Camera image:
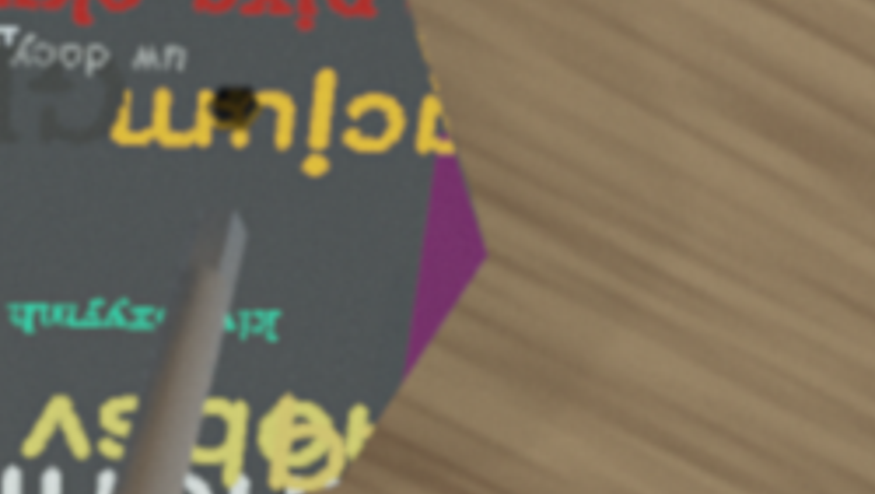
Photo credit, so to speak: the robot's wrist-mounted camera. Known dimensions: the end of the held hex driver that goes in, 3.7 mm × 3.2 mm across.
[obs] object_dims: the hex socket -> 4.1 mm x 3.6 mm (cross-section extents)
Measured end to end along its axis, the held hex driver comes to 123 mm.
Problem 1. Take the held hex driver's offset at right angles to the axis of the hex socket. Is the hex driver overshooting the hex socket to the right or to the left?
left

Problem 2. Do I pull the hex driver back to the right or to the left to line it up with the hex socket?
right

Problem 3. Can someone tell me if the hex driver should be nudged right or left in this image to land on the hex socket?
It should be nudged right.

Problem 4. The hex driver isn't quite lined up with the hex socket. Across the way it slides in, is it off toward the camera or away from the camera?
toward

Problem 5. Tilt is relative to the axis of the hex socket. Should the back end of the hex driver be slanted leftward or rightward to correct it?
It should be slanted rightward.

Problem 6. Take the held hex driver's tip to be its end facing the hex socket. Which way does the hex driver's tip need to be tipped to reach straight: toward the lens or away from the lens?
Toward the lens, by 10°.
